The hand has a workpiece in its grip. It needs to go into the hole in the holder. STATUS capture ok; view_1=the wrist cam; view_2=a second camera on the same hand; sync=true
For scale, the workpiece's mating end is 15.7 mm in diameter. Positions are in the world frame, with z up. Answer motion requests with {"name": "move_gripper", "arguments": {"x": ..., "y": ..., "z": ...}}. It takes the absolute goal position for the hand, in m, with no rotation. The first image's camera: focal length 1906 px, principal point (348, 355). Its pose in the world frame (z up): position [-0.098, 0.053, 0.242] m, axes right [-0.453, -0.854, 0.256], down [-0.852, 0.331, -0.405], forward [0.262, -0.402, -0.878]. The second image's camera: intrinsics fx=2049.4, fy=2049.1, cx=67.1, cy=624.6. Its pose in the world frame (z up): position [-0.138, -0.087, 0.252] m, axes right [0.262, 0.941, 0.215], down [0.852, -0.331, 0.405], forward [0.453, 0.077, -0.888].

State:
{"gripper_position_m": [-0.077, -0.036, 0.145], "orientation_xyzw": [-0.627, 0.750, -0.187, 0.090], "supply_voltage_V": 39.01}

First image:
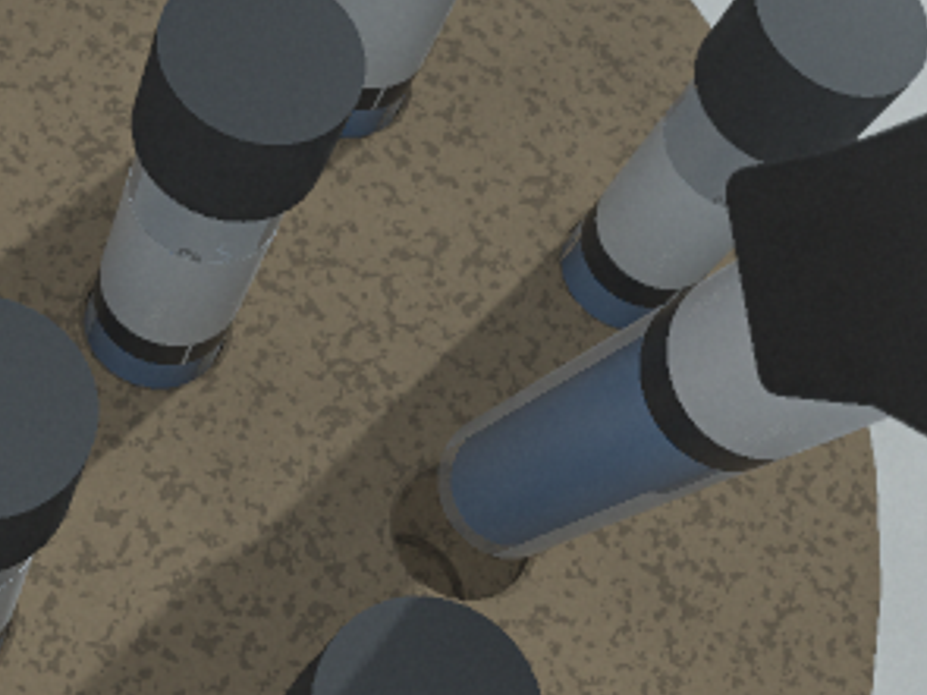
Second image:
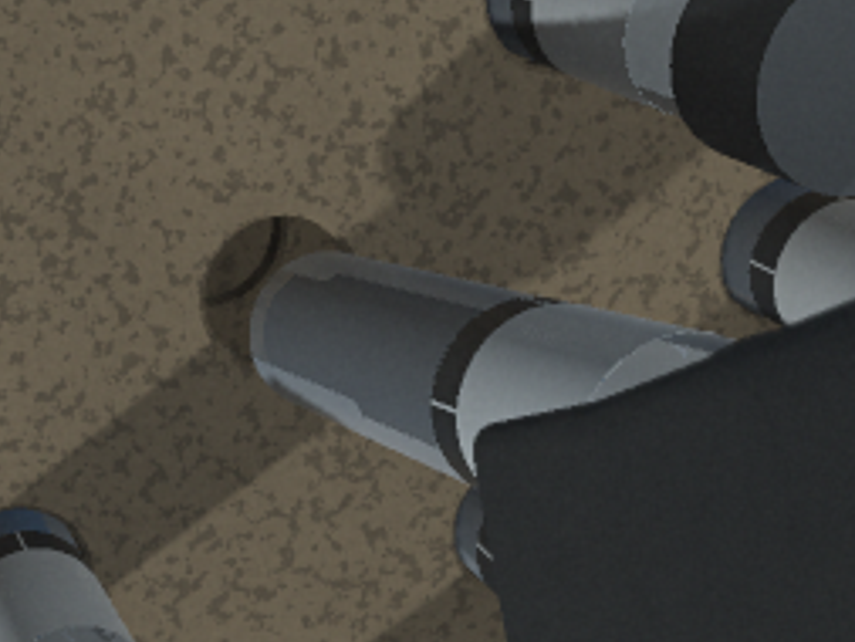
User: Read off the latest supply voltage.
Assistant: 39.01 V
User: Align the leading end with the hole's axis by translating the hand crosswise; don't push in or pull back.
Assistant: {"name": "move_gripper", "arguments": {"x": -0.077, "y": -0.036, "z": 0.145}}
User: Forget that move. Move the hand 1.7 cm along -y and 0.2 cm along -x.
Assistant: {"name": "move_gripper", "arguments": {"x": -0.079, "y": -0.053, "z": 0.145}}
